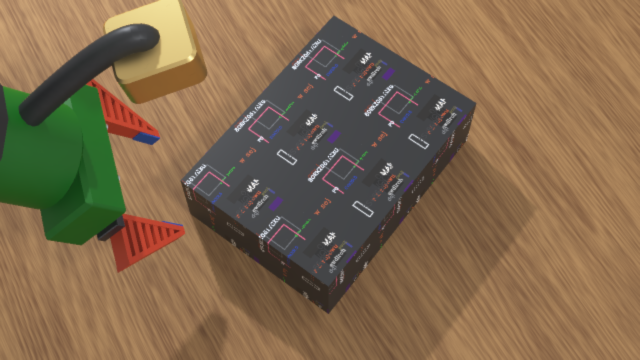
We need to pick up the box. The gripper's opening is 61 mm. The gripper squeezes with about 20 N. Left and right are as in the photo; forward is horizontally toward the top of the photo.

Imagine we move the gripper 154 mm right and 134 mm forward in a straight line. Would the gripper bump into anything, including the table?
No.
